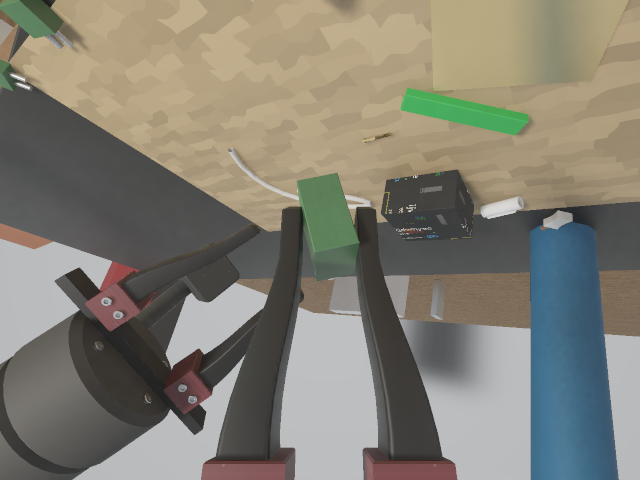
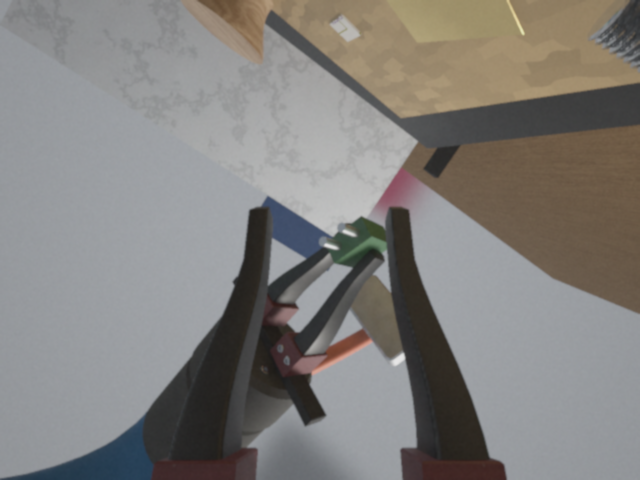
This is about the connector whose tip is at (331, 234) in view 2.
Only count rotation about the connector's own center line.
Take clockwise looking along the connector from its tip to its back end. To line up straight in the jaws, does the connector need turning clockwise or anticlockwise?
anticlockwise
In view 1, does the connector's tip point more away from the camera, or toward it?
away
